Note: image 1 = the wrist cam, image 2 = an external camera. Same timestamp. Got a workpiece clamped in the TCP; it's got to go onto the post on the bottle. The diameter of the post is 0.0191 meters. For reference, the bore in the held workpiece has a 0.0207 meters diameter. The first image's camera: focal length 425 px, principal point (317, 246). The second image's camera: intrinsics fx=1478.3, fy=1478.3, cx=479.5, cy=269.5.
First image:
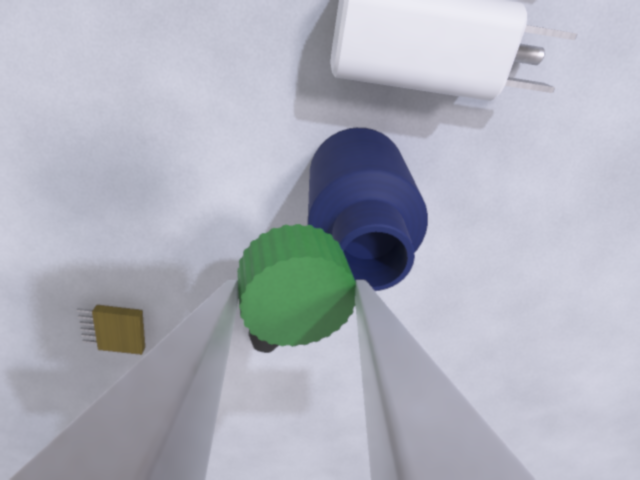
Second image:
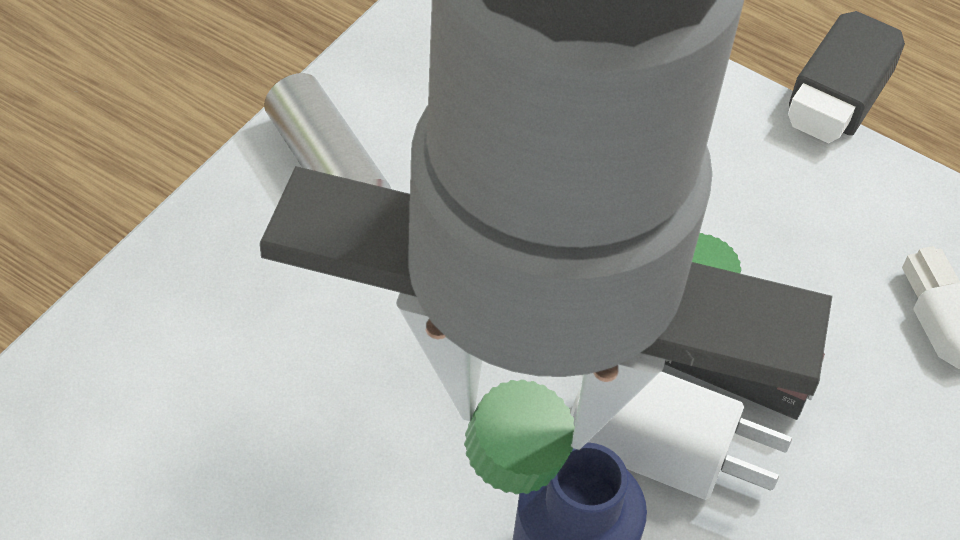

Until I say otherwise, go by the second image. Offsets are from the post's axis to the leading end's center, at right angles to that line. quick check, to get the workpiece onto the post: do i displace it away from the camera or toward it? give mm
toward the camera, 1.9 mm

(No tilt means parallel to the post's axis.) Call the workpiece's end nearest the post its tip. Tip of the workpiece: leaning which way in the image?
Left

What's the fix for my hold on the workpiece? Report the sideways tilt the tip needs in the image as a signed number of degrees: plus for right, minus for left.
10°

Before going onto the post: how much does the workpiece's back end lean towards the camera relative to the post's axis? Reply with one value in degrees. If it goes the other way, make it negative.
4

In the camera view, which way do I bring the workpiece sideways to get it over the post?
To the right

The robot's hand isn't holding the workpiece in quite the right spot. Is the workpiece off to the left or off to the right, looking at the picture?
It's off to the left.

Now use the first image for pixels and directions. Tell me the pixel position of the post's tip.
(374, 260)

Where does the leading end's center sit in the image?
(292, 269)

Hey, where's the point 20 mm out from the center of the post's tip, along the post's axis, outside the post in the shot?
(386, 316)

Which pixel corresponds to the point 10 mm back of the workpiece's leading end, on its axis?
(298, 298)

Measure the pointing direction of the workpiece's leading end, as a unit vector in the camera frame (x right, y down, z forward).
[-0.19, -0.56, 0.81]

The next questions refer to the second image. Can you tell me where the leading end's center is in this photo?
(513, 446)

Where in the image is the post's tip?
(589, 476)

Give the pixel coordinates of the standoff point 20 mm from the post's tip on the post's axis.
(598, 435)

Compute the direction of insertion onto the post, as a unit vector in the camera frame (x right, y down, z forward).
[-0.05, 0.59, 0.81]

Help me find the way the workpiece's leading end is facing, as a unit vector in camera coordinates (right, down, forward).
[-0.21, 0.49, 0.85]

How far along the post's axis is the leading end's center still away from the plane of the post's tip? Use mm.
4.3 mm

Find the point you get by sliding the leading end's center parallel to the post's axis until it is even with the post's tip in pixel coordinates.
(512, 455)

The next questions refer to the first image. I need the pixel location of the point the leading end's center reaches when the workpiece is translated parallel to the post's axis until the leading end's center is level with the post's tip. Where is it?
(292, 259)
